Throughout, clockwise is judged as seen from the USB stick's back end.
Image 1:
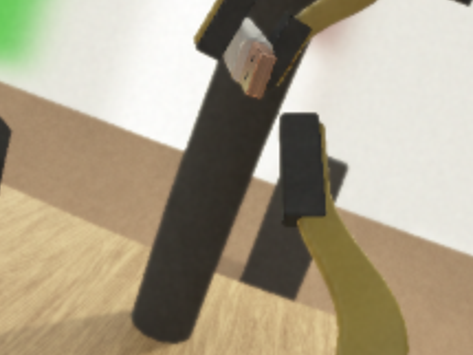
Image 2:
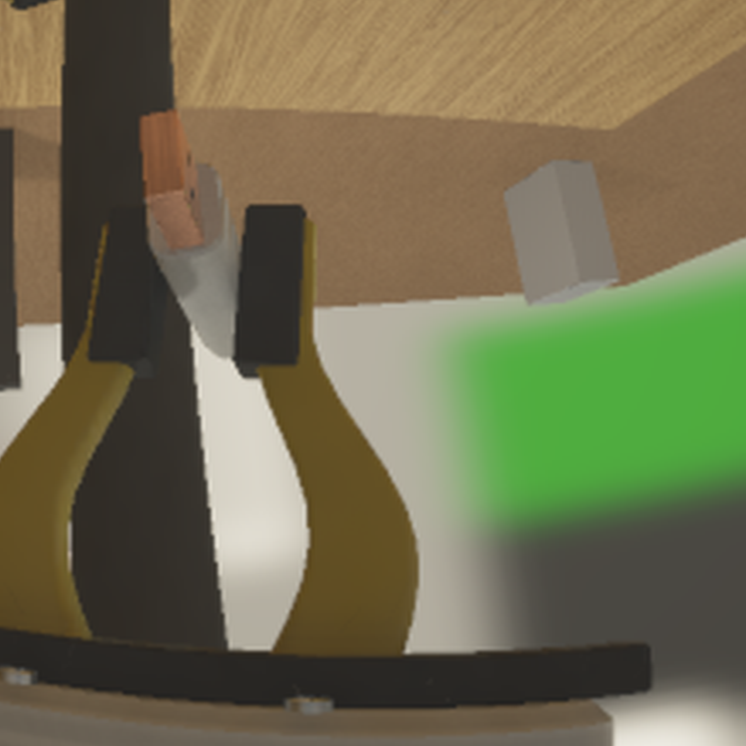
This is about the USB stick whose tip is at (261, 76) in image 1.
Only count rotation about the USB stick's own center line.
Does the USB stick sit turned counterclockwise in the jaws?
no

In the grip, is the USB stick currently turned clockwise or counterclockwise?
clockwise
